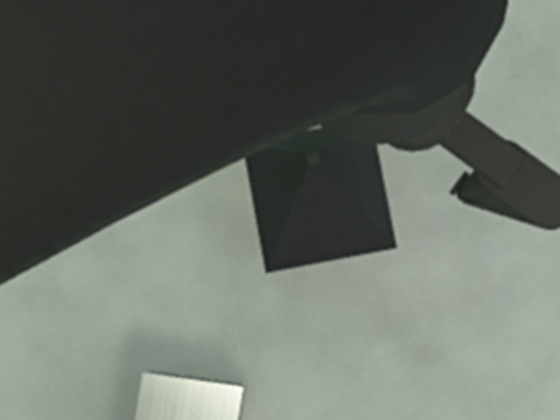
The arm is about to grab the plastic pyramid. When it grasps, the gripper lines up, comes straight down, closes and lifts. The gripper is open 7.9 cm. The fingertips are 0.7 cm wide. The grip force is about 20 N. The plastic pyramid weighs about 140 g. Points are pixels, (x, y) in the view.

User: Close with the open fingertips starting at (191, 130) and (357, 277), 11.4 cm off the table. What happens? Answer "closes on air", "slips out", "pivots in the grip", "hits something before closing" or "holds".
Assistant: closes on air
